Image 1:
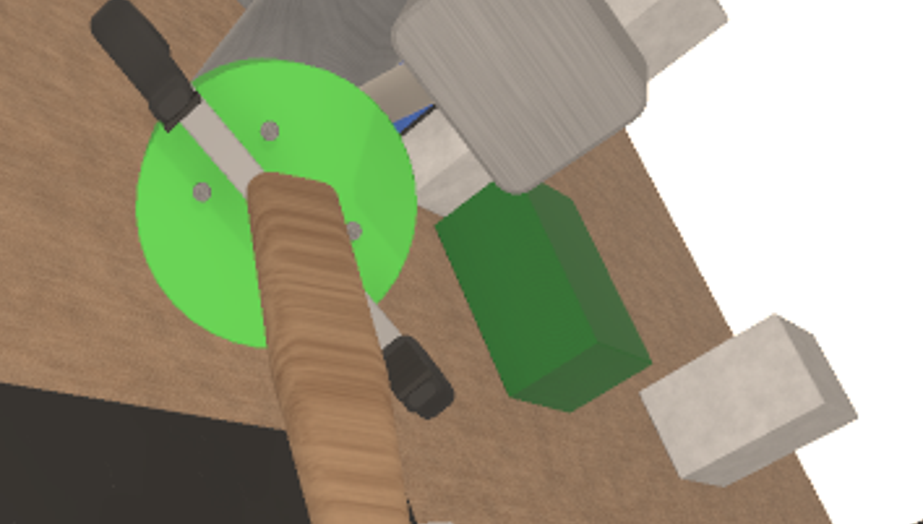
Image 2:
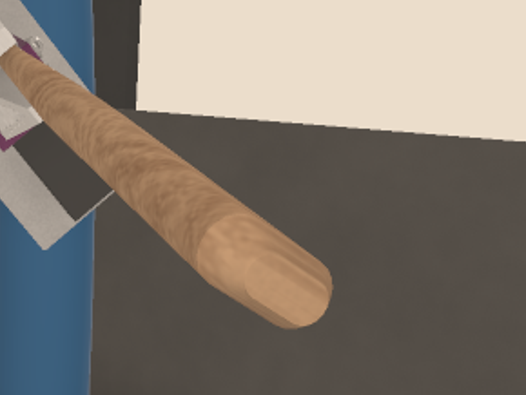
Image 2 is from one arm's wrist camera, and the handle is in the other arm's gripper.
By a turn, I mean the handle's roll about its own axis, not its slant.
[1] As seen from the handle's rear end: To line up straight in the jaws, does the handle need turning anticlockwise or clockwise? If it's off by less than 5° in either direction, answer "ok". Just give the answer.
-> anticlockwise
